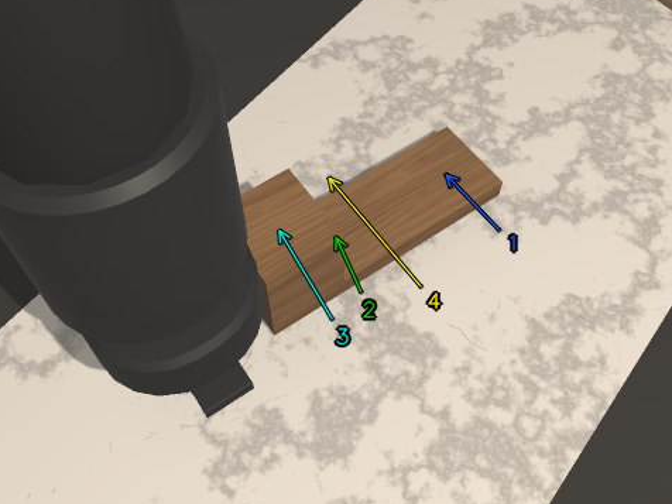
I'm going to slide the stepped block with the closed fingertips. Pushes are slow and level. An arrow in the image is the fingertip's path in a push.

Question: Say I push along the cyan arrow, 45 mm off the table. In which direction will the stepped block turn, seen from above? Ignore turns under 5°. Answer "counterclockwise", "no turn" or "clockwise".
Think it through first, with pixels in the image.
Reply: The push goes from [332, 319] to [279, 230].
In the image, it goes mostly up.
The center of mass is at [326, 234]. Projected to the push's height, it's at [325, 202].
The push's line passes left of the center of mass.
Pushing up, left of the center of mass, turns it clockwise.
Answer: clockwise
